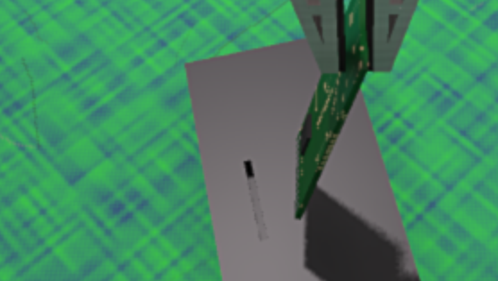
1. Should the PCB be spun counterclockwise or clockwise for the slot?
Counterclockwise
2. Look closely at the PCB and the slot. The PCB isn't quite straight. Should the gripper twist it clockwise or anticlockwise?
anticlockwise
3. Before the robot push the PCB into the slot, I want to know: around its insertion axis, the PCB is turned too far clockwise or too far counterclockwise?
Too far clockwise
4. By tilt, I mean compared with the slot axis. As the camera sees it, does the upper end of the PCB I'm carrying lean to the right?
Yes
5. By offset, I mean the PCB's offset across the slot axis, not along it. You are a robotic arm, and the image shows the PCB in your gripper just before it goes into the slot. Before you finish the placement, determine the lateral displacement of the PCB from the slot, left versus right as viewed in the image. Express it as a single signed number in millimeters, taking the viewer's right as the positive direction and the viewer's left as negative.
+12.1 mm
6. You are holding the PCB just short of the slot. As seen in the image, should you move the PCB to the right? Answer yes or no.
No
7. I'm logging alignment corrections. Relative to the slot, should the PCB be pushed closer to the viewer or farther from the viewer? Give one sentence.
It should be pushed farther from the viewer.
